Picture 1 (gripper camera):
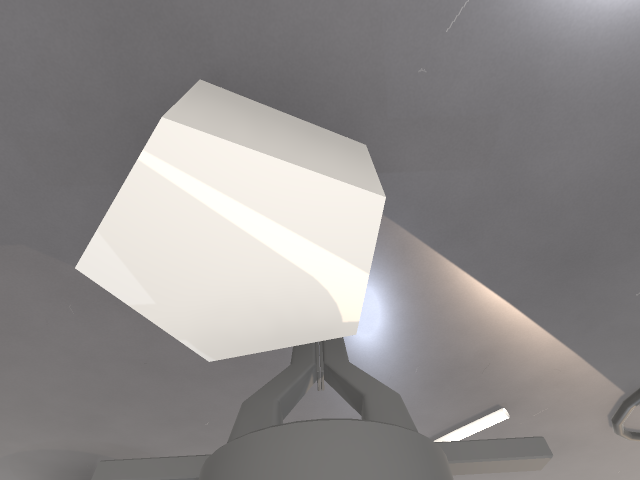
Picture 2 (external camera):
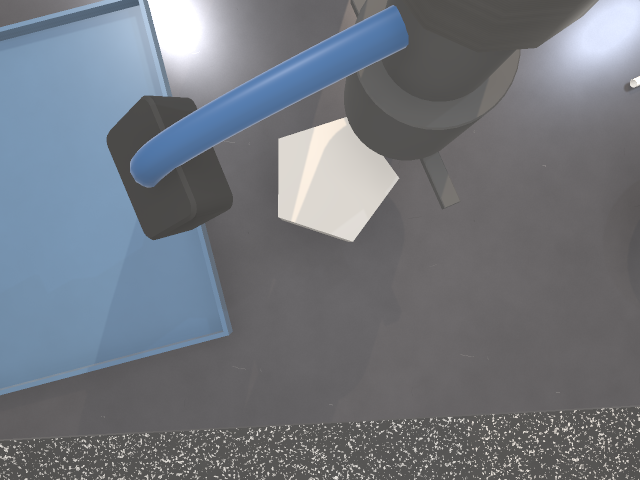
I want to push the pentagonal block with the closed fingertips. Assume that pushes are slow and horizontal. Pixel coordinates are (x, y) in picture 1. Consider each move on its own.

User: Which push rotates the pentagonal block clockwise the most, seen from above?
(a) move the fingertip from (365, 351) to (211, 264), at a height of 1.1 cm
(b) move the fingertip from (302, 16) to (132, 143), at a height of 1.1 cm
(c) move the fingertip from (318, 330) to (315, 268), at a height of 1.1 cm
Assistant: (a)

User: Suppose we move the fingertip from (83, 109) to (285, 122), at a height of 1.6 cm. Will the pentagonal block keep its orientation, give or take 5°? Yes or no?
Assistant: No

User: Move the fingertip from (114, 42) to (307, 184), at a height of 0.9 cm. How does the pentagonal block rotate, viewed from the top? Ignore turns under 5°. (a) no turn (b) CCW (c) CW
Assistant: c

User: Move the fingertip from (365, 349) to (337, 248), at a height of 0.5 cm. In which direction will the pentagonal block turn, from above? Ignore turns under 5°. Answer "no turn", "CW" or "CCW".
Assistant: CCW

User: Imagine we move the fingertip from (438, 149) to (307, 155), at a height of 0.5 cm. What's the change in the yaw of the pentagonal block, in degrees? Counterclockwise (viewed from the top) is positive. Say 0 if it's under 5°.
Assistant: 26
